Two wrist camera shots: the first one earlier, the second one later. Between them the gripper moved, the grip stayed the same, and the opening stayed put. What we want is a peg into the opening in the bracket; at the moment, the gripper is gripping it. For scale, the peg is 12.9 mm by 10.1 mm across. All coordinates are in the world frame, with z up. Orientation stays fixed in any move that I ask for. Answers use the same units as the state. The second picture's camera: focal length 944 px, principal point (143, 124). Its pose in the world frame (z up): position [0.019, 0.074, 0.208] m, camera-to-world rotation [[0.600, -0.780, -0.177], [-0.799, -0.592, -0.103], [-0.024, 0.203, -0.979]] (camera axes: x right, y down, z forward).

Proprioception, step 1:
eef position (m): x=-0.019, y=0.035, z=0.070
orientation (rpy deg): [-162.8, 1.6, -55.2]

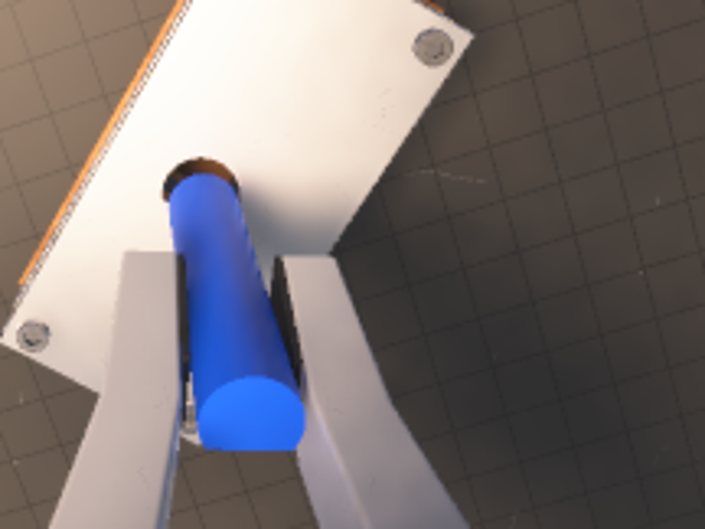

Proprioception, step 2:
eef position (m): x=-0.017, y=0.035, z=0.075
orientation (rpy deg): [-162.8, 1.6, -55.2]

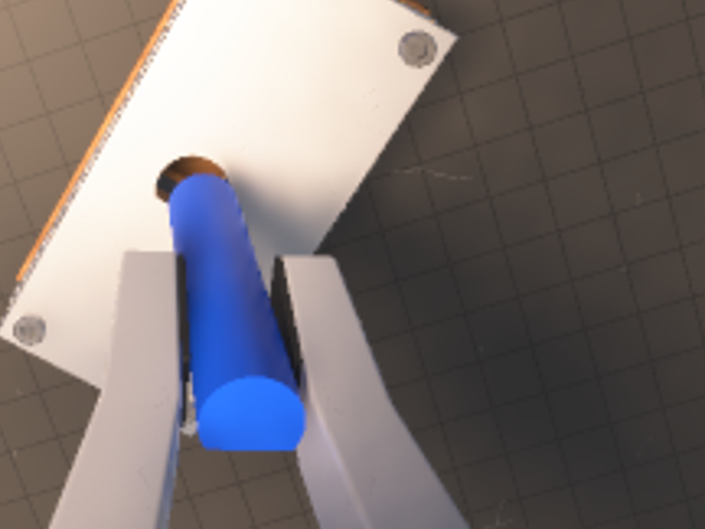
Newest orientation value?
[-162.8, 1.6, -55.2]

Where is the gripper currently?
x=-0.017, y=0.035, z=0.075

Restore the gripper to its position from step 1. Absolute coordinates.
x=-0.019, y=0.035, z=0.070
